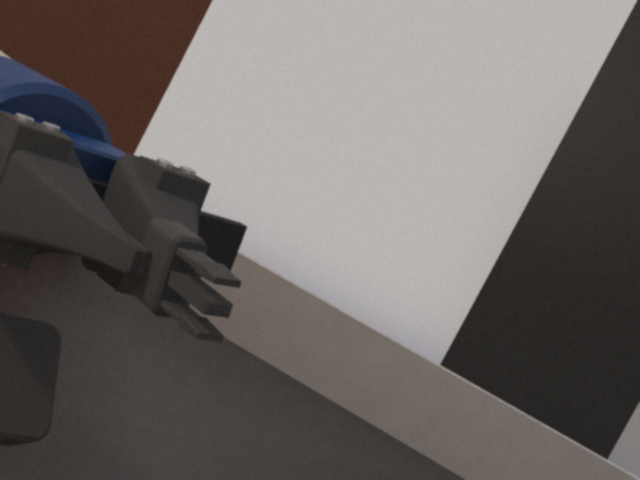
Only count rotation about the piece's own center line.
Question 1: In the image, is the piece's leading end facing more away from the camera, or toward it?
Toward
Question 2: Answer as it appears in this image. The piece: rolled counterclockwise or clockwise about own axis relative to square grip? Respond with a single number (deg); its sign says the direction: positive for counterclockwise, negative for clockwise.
5
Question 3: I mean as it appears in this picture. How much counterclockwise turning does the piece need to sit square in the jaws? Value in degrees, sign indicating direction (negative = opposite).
-5
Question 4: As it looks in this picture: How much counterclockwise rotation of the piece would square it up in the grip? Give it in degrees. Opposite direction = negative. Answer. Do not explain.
-5
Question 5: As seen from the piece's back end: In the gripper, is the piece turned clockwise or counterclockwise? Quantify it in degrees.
5° clockwise
